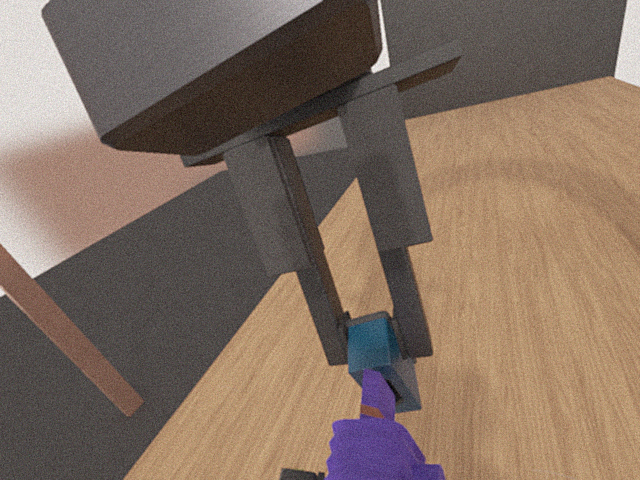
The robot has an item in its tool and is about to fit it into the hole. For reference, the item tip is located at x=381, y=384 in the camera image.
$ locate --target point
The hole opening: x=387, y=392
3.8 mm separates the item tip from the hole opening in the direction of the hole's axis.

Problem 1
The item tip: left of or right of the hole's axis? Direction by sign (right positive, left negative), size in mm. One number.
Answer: -2

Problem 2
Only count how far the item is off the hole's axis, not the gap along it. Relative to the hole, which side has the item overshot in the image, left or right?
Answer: Left

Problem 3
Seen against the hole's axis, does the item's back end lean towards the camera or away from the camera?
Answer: towards

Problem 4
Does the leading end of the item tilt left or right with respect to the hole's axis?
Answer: right

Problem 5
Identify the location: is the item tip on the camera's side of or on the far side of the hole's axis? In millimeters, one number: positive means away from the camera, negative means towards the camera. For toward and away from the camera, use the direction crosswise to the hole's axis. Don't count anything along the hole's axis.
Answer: -14

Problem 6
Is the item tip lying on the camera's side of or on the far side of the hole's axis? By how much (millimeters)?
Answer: 14 mm to the camera's side

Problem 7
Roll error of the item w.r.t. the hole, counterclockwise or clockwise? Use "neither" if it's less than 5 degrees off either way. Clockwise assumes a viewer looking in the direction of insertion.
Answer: neither

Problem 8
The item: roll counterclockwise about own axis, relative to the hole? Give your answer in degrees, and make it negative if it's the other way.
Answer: -1

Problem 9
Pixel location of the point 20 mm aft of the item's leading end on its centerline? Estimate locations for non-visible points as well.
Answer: x=379, y=437

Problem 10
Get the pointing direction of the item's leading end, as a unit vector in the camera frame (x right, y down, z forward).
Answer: [0.20, -0.58, 0.79]

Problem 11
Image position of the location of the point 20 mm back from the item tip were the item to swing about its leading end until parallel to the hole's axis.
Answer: x=385, y=438

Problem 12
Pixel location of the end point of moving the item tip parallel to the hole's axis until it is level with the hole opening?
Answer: x=380, y=375
